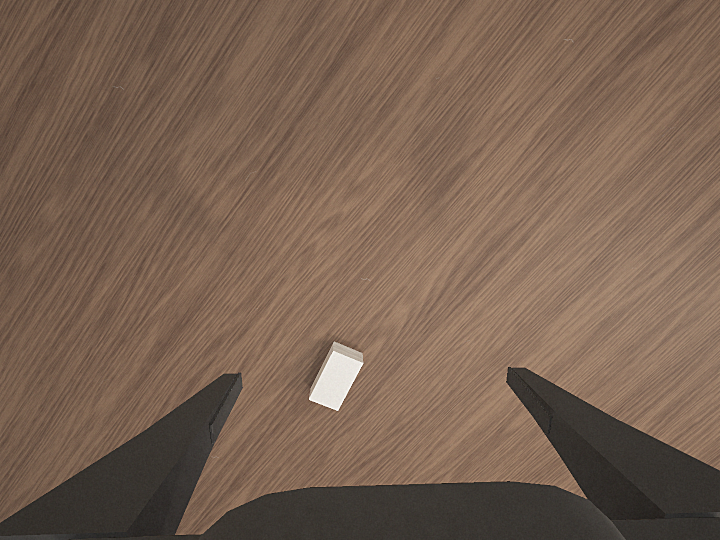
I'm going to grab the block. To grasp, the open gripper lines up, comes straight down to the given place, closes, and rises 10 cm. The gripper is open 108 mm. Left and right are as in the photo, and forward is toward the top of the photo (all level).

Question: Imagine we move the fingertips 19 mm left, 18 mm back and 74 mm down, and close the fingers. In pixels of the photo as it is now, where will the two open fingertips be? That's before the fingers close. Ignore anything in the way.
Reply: (250, 337) and (422, 334)

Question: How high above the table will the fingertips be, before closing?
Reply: 7 mm

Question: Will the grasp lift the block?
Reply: No

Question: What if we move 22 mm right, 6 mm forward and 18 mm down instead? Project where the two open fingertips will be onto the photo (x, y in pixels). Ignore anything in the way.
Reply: (303, 345) and (538, 340)
